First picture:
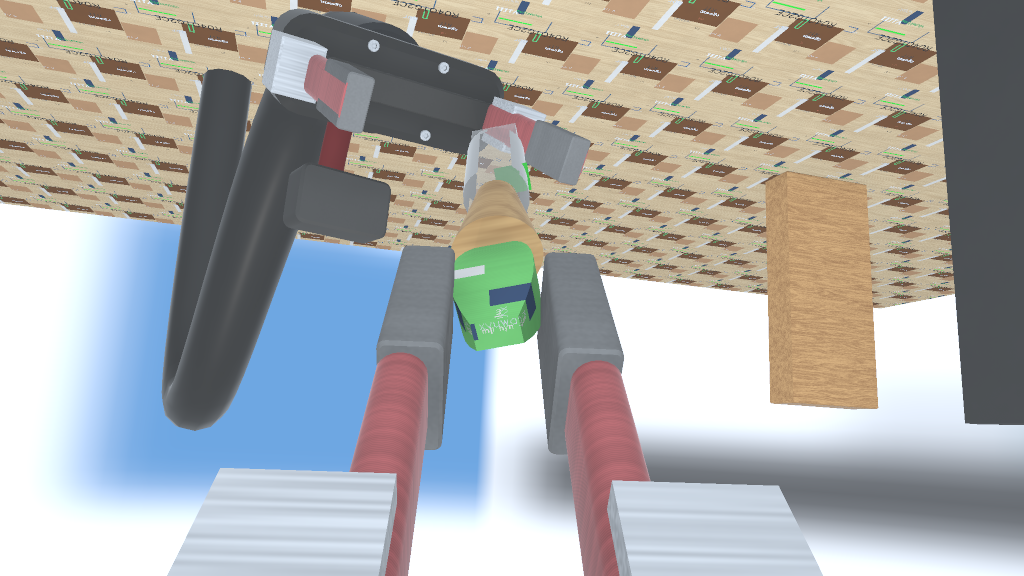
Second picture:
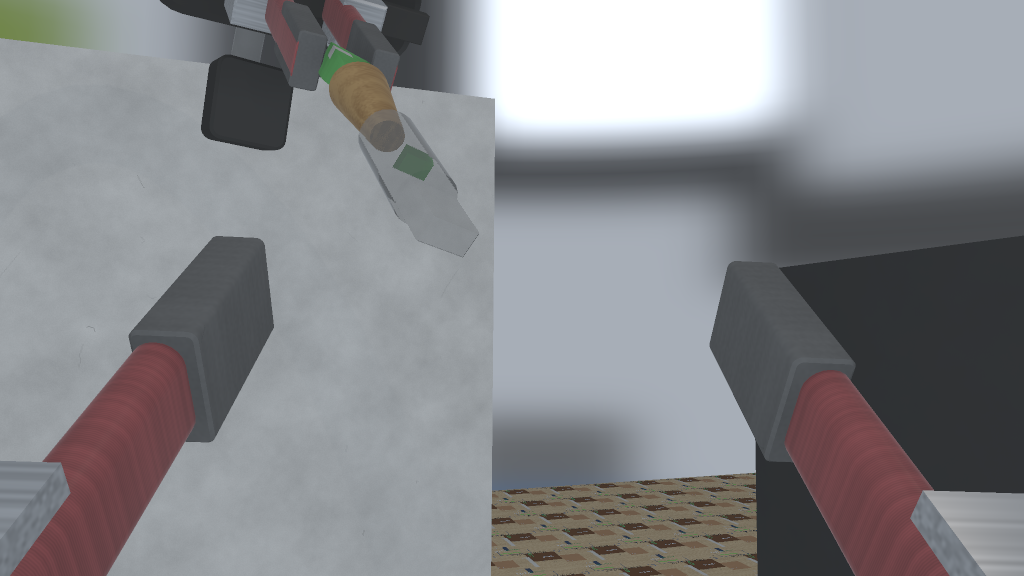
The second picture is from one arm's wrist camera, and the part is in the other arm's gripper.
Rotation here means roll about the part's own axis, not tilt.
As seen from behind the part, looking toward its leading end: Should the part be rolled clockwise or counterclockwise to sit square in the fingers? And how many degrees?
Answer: Clockwise, 14.5 degrees
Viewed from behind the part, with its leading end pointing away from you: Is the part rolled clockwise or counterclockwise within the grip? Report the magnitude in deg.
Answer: Counterclockwise, 14.5 degrees
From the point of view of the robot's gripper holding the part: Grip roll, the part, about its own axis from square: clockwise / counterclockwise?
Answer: Counterclockwise
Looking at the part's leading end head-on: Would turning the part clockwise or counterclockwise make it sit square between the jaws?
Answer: Counterclockwise
